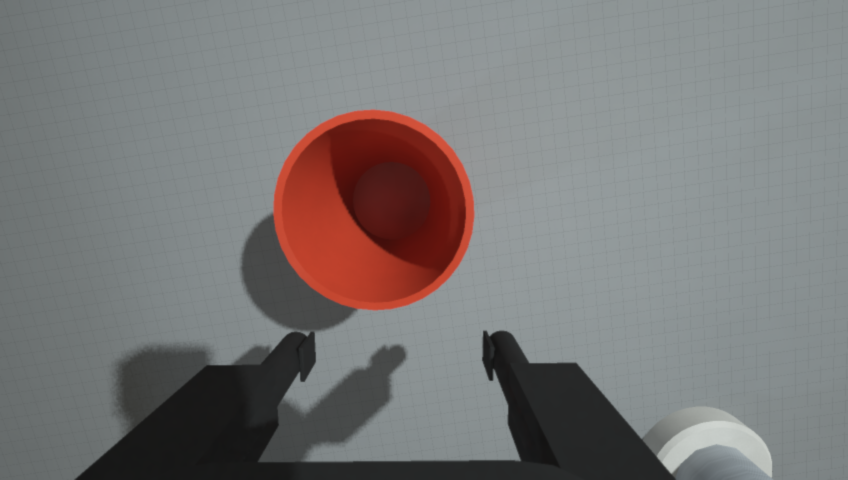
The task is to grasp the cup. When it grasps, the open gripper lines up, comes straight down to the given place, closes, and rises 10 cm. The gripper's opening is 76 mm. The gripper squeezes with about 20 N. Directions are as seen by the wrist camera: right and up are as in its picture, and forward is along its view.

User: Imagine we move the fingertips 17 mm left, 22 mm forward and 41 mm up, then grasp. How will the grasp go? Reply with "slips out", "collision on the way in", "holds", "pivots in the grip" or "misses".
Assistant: collision on the way in

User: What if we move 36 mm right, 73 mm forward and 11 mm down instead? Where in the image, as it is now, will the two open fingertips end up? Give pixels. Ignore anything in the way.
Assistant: (403, 330) and (519, 330)

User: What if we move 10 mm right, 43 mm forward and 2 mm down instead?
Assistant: (355, 329) and (488, 328)

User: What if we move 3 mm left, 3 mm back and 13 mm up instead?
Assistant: (307, 319) and (477, 318)

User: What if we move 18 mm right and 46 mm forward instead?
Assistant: (369, 323) and (500, 322)

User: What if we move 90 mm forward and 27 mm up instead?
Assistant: (353, 270) and (462, 270)

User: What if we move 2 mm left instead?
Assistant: (312, 346) and (478, 345)

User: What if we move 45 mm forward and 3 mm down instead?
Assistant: (338, 329) and (470, 328)

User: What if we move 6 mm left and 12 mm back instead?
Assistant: (293, 354) and (472, 353)
